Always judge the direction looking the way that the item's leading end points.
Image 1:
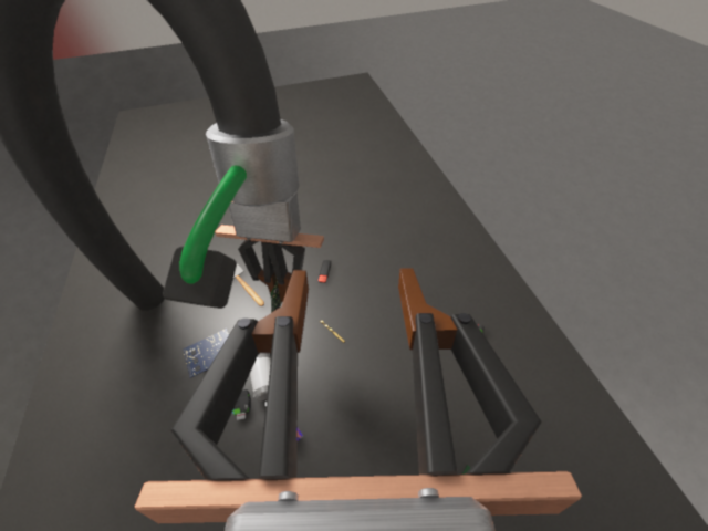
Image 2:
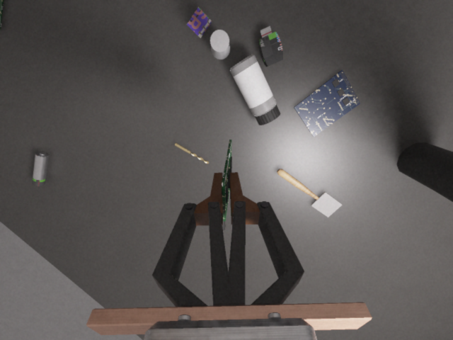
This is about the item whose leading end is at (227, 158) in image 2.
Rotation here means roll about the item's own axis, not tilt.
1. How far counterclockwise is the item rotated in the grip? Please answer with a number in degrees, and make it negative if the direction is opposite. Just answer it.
7
